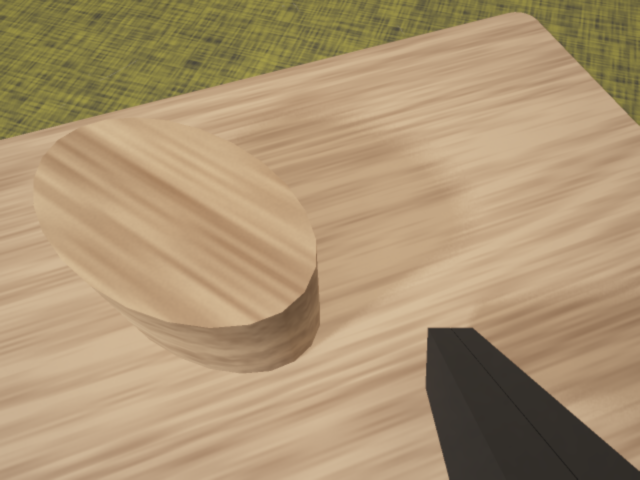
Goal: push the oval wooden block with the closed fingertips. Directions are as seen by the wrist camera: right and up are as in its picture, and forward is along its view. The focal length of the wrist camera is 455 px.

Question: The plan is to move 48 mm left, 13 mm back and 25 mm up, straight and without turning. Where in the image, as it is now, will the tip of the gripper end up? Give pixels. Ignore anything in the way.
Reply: (273, 271)

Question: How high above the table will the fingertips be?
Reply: 34 mm

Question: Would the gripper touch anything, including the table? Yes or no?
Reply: Yes
